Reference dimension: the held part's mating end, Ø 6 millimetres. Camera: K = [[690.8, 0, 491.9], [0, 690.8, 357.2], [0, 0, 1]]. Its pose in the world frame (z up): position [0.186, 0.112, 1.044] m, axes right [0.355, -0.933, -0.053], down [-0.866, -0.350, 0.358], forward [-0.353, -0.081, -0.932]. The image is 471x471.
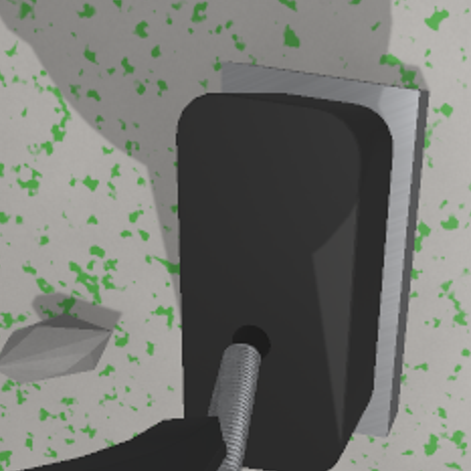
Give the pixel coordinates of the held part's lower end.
(242, 357)

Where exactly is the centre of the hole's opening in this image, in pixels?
(251, 343)

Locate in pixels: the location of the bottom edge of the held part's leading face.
(244, 371)

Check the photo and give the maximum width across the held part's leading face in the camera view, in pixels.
37 px

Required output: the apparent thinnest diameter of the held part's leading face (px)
28 px

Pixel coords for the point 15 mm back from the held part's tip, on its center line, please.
(229, 416)

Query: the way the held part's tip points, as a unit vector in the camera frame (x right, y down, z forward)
[-0.17, -0.58, 0.80]

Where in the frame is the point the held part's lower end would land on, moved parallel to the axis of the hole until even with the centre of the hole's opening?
(265, 335)

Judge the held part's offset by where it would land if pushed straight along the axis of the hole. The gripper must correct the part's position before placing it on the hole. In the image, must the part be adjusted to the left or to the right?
To the left

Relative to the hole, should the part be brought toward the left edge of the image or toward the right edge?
It should be brought toward the left edge.

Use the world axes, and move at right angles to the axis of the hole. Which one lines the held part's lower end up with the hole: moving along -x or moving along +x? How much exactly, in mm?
-x, 2.3 mm

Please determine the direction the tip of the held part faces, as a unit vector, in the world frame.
[0.16, 0.29, -0.94]

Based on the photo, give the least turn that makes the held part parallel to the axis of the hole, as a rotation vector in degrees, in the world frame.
[-17, 10, 0]

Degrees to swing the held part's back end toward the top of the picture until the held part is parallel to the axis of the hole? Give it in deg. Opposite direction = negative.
15

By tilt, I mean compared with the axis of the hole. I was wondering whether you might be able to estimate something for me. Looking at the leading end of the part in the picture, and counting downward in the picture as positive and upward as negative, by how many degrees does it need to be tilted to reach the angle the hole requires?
+15°

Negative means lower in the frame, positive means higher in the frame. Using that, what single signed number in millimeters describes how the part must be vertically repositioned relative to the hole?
-1.4 mm

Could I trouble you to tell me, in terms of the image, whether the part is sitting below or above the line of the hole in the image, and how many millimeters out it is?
Above, 1.4 mm

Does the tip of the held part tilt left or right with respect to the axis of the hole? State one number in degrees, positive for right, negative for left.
-12

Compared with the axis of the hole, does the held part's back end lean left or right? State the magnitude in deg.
right, 12°
